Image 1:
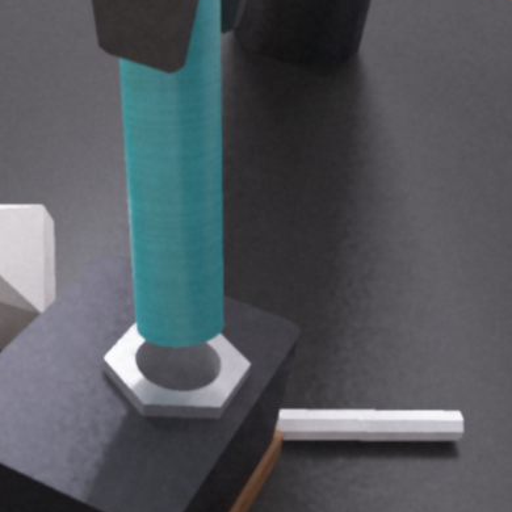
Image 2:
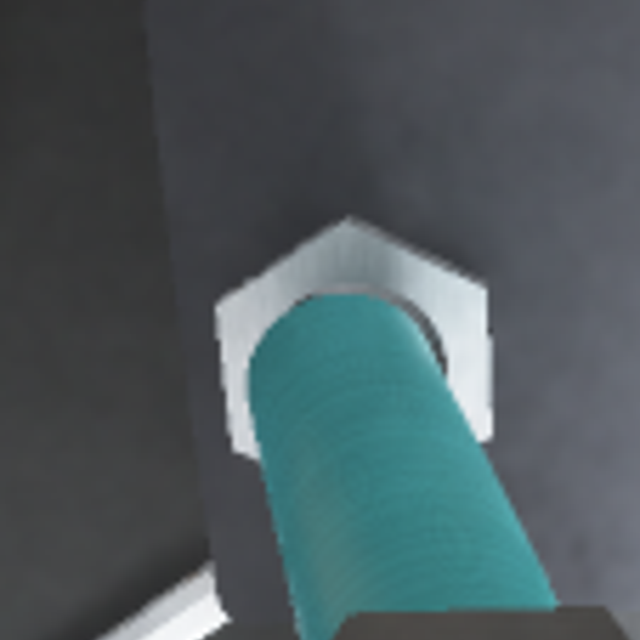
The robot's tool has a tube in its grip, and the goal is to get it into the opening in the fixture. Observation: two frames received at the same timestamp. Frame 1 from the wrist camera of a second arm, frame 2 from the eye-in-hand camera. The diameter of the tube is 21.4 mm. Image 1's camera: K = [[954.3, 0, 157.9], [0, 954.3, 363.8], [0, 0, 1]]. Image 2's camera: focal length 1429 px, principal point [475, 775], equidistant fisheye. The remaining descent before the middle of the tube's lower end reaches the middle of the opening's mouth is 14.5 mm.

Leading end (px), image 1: [179, 325]
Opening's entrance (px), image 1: [178, 360]
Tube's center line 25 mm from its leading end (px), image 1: [176, 230]
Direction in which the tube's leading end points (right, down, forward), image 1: [0.04, 0.87, 0.50]
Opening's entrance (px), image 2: [355, 370]
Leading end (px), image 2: [340, 380]
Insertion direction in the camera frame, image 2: [-0.01, -0.58, 0.82]
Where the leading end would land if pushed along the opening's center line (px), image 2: [349, 341]
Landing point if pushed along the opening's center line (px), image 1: [173, 369]
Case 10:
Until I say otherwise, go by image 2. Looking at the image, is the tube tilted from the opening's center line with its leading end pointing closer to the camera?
Yes
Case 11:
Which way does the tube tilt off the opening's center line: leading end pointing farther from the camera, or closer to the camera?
Closer
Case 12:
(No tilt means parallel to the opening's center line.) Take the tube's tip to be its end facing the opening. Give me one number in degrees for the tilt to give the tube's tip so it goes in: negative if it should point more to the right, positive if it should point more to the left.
-14°
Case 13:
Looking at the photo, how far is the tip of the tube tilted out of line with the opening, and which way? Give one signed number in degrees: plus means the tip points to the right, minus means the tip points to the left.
-14°
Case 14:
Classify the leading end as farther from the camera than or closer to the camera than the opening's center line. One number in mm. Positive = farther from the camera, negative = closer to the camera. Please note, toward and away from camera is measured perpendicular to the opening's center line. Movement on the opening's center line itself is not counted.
-3
